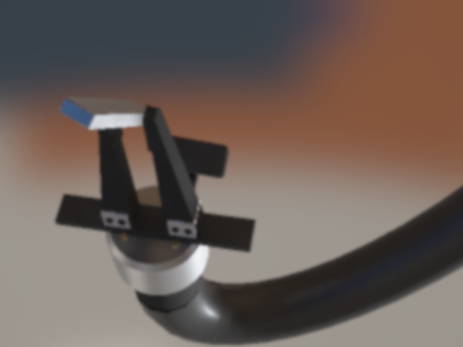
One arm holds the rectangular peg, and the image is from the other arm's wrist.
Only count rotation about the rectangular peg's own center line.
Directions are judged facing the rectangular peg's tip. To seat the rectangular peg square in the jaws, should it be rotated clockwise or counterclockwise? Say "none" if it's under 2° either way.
Counterclockwise

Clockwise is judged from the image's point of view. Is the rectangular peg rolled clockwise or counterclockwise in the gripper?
Clockwise

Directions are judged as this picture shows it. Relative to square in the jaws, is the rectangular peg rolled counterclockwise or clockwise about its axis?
Clockwise
